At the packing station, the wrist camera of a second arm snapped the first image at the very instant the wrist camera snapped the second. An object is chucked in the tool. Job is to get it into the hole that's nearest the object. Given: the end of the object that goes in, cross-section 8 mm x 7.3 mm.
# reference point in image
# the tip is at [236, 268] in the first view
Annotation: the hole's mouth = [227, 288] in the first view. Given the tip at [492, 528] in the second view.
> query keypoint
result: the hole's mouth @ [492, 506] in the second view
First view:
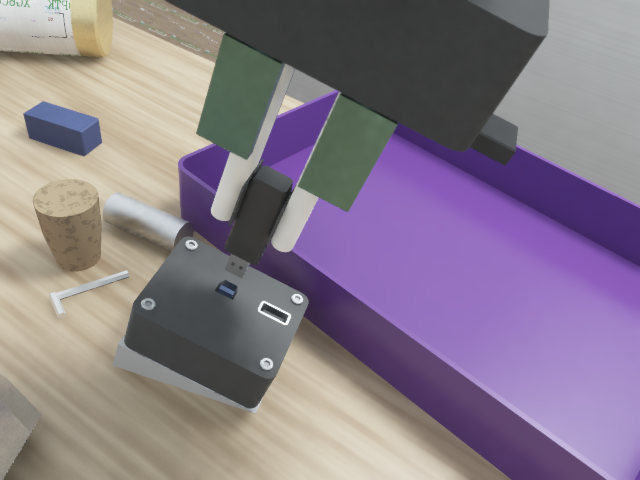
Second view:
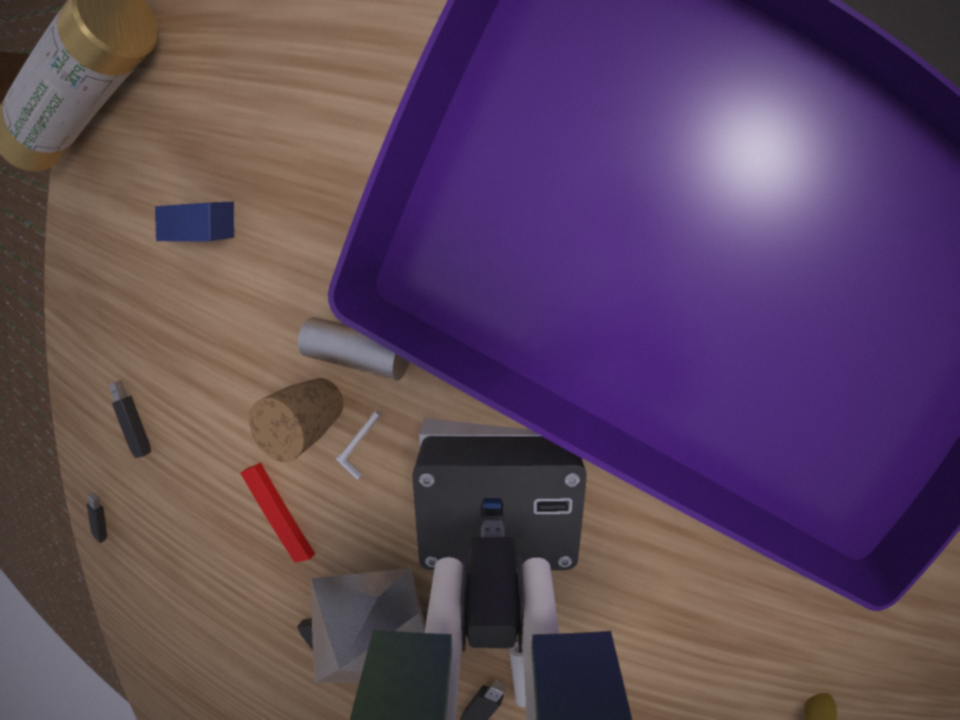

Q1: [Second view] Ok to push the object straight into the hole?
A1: Yes. It's lined up and straight, so guide it straight in.
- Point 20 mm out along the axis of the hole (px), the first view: [239, 259]
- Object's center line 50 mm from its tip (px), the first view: [272, 182]
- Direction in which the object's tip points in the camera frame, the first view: [-0.35, 0.65, 0.68]
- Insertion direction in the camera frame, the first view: [-0.35, 0.65, 0.68]
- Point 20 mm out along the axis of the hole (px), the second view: [491, 538]
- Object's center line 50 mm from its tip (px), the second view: [492, 632]
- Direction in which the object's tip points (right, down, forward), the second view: [0.02, -0.28, 0.96]
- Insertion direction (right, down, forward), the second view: [0.02, -0.28, 0.96]
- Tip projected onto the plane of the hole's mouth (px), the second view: [492, 506]
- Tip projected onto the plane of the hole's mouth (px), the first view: [228, 289]
